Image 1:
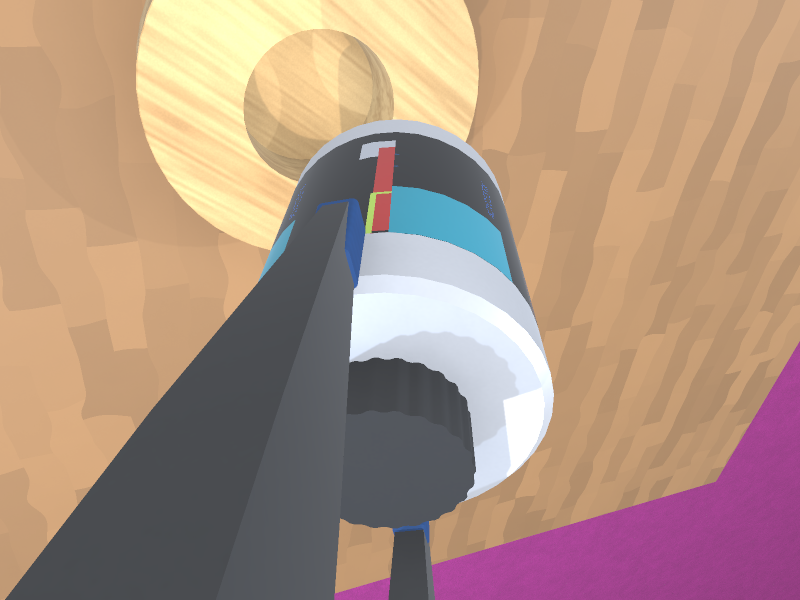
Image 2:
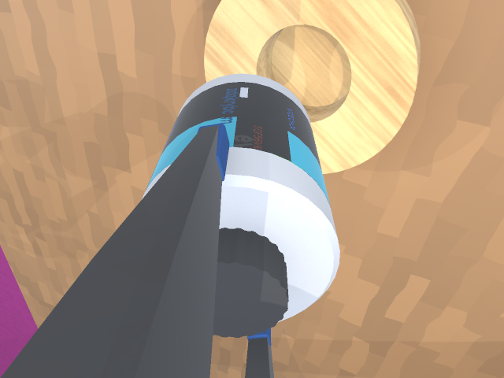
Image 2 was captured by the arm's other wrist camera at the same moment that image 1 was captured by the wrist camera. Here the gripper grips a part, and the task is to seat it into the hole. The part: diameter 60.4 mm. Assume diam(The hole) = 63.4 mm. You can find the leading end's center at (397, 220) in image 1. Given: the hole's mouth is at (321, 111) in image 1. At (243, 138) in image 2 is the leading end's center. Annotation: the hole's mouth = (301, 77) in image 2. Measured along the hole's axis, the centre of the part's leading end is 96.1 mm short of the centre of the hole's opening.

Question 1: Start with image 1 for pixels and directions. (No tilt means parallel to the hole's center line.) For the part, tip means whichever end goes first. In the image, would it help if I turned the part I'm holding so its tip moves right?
No
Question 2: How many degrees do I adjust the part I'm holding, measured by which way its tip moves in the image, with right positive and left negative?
-21.3°
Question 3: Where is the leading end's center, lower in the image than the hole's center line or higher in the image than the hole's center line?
lower
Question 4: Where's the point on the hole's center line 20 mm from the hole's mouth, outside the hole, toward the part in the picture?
(334, 127)
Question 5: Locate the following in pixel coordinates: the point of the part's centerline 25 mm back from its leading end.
(395, 267)
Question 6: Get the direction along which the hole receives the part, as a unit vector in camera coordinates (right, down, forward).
[-0.34, -0.55, 0.76]
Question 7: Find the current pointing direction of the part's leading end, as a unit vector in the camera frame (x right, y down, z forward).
[0.02, -0.58, 0.81]
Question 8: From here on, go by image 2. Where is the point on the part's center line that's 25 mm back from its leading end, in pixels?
(241, 168)
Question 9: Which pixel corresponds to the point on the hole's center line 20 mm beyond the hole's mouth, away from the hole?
(292, 87)
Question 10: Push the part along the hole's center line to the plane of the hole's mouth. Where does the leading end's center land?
(303, 73)
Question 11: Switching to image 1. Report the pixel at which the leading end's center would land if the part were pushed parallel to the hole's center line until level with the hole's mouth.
(319, 118)
